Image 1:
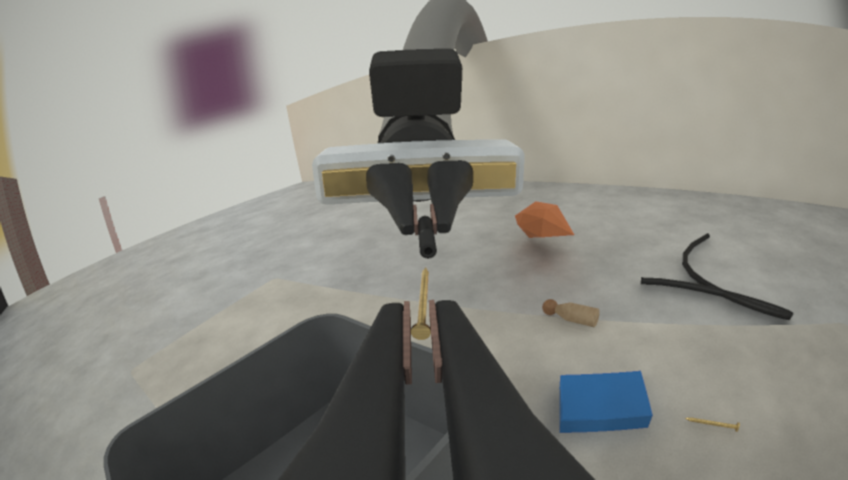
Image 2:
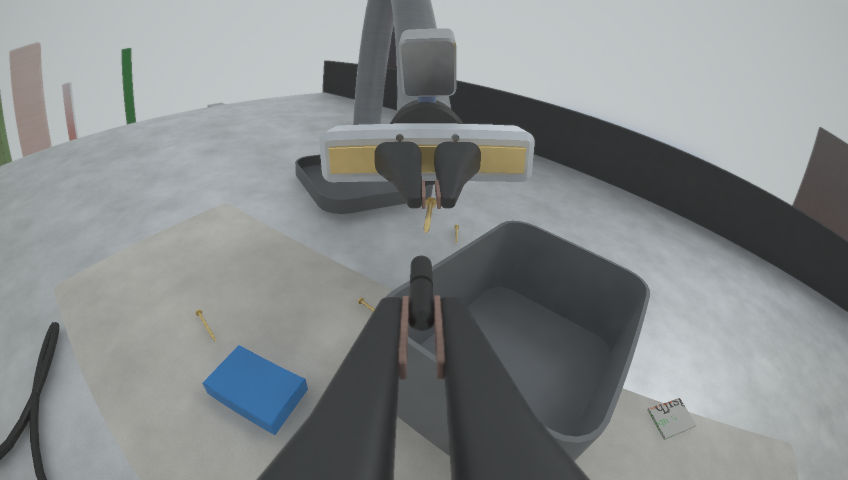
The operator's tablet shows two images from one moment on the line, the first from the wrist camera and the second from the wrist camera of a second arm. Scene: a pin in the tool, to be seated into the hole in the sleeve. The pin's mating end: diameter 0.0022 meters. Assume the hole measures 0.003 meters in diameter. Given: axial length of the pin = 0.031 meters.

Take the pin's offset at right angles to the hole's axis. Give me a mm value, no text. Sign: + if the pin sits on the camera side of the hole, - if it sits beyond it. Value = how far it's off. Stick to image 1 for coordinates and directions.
2.9
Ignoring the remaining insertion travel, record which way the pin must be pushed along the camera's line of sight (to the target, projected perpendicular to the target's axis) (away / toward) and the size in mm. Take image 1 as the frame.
Away, 2.9 mm
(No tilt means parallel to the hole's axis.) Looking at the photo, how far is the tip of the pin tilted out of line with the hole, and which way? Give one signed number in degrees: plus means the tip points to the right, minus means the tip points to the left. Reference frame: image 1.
5°
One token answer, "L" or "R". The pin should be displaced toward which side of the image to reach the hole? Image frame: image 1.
R
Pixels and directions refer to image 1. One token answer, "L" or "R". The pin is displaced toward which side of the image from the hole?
L
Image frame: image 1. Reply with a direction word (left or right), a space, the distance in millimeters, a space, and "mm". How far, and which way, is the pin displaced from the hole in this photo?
left 1.4 mm
